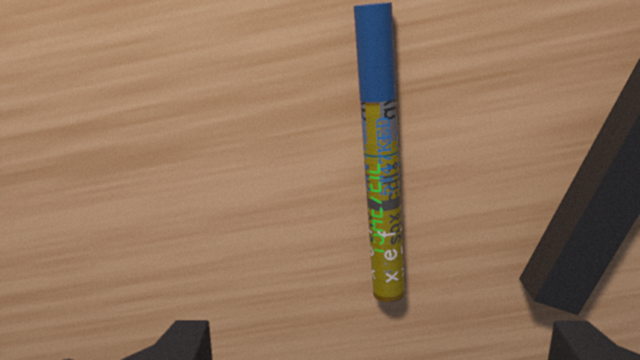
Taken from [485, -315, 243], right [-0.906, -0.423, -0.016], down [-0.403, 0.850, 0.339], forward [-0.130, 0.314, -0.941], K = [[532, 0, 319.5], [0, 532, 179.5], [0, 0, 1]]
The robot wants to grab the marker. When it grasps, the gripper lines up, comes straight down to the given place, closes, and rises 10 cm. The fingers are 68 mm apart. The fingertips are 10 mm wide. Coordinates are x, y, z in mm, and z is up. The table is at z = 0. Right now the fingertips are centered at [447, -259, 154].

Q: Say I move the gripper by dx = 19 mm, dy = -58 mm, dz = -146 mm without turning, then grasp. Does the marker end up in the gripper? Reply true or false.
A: true

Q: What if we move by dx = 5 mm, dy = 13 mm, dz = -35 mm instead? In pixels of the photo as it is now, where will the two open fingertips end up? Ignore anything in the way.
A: [203, 288] and [455, 288]

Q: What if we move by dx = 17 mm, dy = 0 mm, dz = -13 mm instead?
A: [153, 276] and [462, 276]

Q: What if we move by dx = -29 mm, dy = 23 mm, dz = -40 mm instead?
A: [304, 350] and [537, 351]
